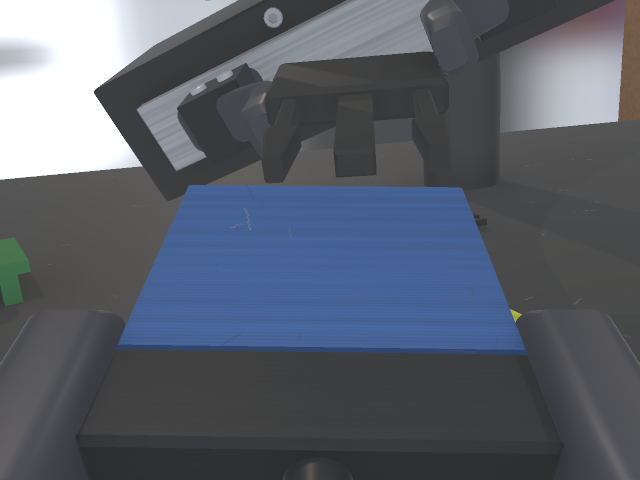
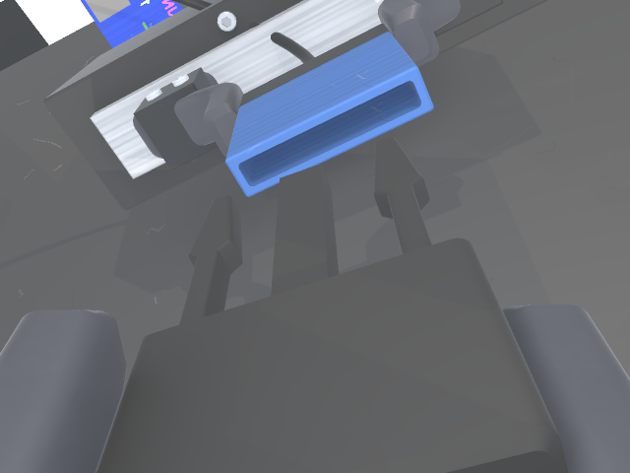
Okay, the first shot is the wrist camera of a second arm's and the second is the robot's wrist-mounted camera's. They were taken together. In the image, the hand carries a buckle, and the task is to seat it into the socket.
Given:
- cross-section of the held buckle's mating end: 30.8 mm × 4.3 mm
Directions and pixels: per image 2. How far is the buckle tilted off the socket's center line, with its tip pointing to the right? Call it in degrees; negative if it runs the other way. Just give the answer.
+1
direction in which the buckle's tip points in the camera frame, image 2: [-0.02, -0.53, 0.85]
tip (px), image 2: [305, 182]

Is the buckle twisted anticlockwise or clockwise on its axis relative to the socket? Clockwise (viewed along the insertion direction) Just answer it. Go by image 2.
clockwise

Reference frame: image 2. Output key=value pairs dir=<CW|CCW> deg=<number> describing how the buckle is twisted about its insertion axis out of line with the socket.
dir=CW deg=6
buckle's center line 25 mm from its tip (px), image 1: [356, 111]
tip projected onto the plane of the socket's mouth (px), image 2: [303, 146]
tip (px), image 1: [355, 164]

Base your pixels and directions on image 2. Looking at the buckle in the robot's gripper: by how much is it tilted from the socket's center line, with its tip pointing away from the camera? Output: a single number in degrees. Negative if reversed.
-3

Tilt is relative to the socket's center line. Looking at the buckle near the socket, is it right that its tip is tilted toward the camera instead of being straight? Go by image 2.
Yes
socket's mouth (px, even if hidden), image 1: [324, 211]
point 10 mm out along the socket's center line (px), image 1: [325, 177]
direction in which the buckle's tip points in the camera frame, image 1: [-0.06, 0.50, -0.86]
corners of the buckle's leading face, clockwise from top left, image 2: [210, 200], [394, 135], [403, 162], [223, 224]
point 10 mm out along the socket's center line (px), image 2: [331, 158]
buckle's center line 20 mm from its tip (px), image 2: [306, 261]
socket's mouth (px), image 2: [328, 135]

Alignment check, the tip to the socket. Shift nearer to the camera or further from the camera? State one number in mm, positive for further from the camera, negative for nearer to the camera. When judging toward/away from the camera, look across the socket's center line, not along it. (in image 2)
-1.4

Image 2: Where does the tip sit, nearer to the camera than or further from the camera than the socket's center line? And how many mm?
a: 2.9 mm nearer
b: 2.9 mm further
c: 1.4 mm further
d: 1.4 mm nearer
c

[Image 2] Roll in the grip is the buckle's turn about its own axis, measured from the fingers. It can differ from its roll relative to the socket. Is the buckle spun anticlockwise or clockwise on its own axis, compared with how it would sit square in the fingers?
anticlockwise
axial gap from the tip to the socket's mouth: 14.1 mm
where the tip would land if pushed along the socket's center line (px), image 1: [358, 211]
